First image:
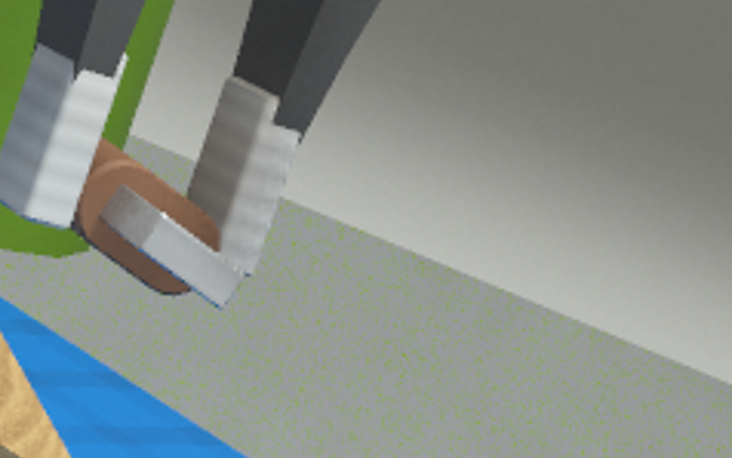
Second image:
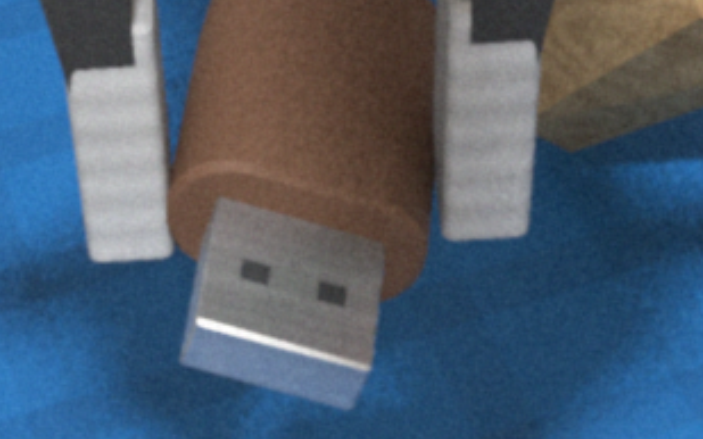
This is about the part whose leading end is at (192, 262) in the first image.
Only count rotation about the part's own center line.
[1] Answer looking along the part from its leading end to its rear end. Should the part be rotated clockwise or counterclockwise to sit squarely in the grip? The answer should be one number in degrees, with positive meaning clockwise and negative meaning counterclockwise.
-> -18.1

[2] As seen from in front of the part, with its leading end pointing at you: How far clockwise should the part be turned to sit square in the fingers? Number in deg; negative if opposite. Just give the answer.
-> -18.1

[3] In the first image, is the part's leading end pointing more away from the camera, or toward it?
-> Toward

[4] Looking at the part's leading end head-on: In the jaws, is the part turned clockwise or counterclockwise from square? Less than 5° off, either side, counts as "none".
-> Clockwise

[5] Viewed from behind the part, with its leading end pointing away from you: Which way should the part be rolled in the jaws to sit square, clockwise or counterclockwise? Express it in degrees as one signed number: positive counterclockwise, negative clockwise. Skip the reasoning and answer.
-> -18.1
